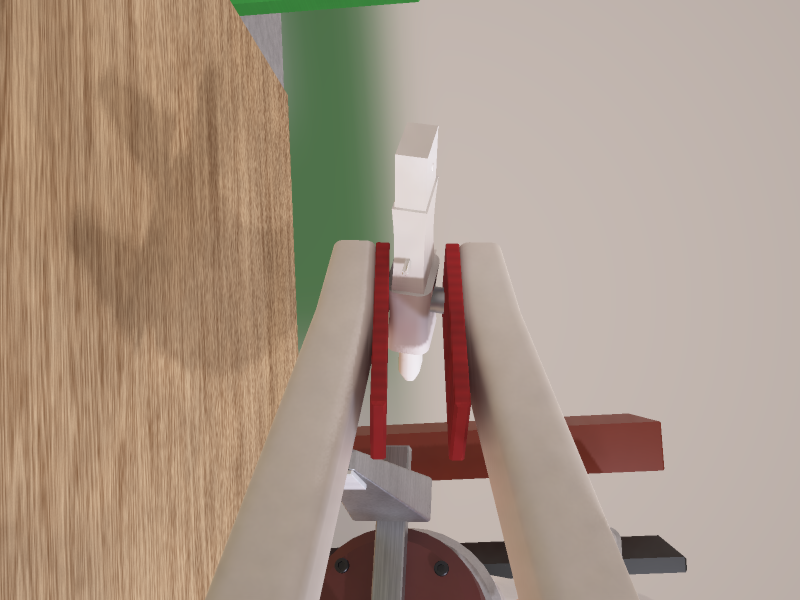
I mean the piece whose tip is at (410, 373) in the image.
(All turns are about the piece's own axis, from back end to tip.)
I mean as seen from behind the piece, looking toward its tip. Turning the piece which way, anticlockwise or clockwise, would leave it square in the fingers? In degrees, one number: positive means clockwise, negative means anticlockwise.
-12
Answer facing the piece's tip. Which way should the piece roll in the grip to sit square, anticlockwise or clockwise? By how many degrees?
clockwise, 12 deg
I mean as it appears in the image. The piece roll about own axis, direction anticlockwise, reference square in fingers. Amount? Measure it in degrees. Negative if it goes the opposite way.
-12
